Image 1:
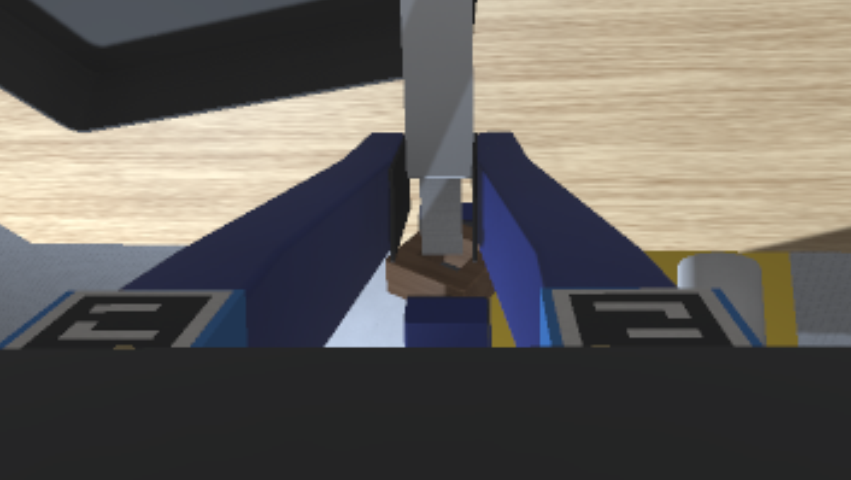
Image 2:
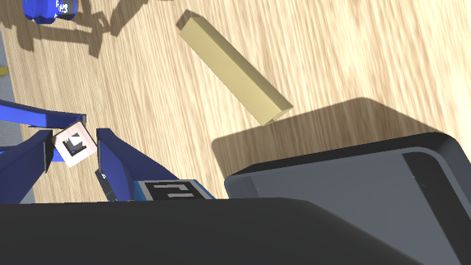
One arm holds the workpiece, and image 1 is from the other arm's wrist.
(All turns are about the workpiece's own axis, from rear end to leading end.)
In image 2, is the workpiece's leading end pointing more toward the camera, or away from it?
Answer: Away
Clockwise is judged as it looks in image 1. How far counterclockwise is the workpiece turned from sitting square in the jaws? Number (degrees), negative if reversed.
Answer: -31
